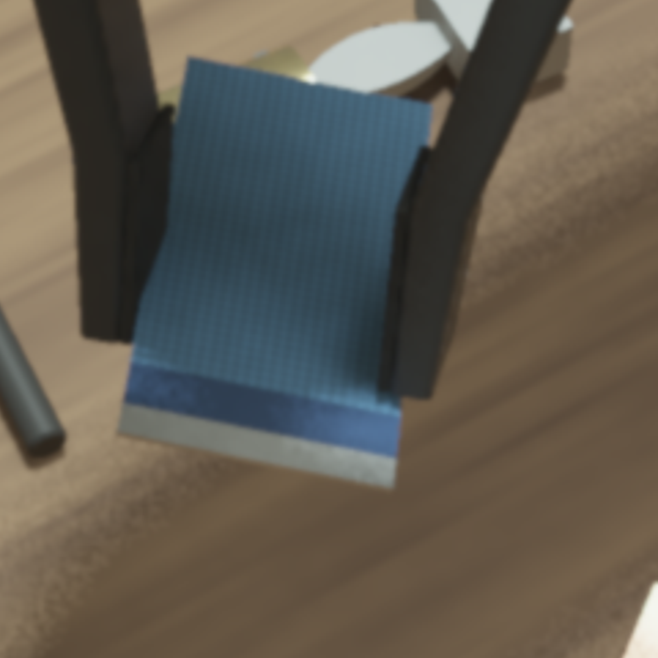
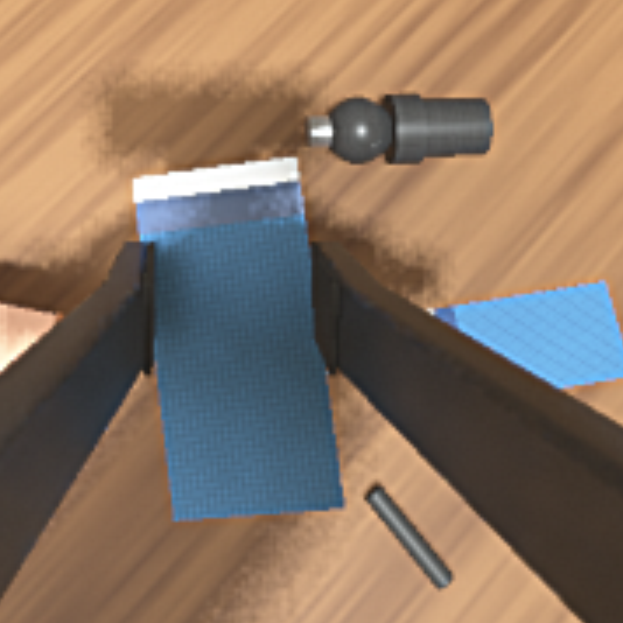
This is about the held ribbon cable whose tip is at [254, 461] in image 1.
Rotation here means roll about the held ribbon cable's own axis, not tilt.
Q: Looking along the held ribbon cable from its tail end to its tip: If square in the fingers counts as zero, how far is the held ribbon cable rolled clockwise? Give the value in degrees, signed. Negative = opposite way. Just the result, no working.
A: -10
